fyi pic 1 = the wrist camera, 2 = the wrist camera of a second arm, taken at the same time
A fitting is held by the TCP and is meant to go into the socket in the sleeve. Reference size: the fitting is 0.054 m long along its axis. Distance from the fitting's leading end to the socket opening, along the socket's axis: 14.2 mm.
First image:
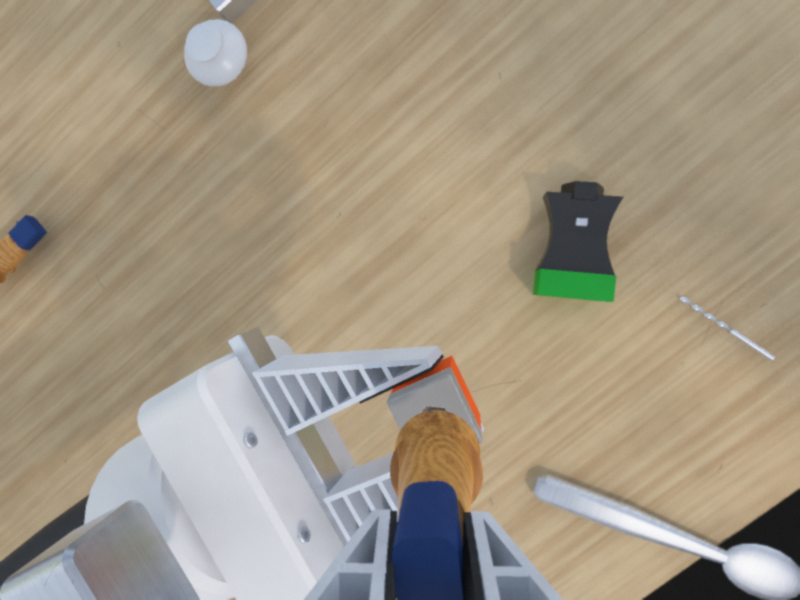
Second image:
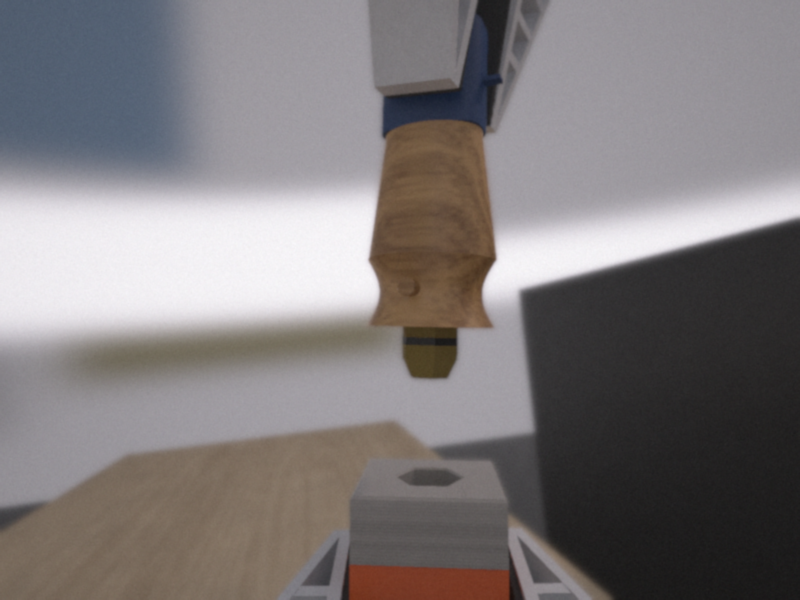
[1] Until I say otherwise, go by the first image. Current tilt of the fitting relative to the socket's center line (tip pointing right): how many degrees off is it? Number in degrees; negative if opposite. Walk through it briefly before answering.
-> Tip at x=438, y=439
50 mm back along its center line: x=430, y=573
If it were straight, that would be at x=420, y=569
The difference has a component of 10.5 px right
At about 7.0 px/mm, that's 10.5 / 7.0 = 1.5 mm
Its rear end leans asin(1.5 / 50) = 2° that way, so its tip points left
Answer: -2

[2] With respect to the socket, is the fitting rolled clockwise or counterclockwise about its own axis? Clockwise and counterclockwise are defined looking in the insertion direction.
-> Clockwise

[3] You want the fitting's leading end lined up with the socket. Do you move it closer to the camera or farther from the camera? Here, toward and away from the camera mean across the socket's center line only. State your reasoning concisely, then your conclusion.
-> The first image: tip at x=438, y=439, socket at x=434, y=422
The second image: tip at x=428, y=377, socket at x=429, y=476
Let g be the gap along the axis, d the offset away from the first image's camera, and s the offset to the right in the first image
s ≈ 1.7 mm
In the first image it looks 3.7 mm out along the axis: 0.34 g + 0.94 d - 0.02 s = 3.7
In the second image it looks 14.2 mm out along the axis: 0.96 g - 0.16 d + 0.23 s = 14.2
Solving: g = 14.2 mm, d = -1.2 mm
Answer: Farther
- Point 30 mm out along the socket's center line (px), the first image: x=425, y=471
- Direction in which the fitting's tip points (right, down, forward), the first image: [0.10, -0.12, 0.99]
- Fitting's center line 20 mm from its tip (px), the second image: x=431, y=247
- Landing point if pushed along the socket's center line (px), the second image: x=429, y=472
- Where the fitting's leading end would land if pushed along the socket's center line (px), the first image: x=440, y=419

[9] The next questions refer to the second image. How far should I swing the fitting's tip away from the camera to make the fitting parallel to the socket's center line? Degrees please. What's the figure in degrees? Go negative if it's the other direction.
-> 1

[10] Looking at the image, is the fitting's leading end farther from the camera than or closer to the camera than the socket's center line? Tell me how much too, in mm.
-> 2.1 mm farther

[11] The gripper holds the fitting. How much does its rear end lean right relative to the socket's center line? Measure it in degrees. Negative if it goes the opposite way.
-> 1
